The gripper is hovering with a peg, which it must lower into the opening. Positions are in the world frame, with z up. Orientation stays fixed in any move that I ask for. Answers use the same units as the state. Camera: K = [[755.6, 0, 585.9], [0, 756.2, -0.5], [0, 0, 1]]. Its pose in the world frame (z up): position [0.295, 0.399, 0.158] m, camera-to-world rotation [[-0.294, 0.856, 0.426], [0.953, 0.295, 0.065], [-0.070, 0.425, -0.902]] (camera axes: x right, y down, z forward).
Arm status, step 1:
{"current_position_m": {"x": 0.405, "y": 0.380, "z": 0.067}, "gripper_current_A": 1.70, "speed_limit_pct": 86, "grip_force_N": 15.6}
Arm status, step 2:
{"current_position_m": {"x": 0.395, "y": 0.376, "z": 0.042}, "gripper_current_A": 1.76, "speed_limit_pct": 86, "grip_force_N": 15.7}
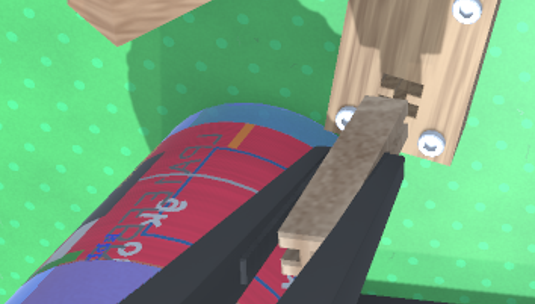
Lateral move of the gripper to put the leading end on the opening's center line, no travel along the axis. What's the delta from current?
{"x": 0.002, "y": 0.000, "z": 0.000}
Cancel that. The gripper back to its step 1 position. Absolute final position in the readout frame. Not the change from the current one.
{"x": 0.405, "y": 0.380, "z": 0.067}
